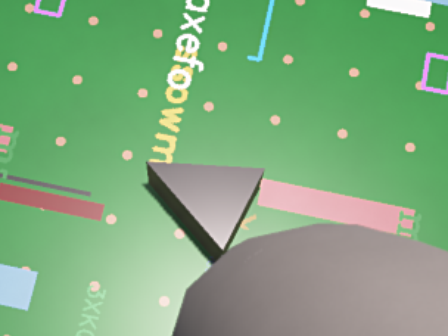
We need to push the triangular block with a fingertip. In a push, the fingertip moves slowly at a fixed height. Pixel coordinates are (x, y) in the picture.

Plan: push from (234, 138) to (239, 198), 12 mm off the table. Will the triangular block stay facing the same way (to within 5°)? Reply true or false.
false
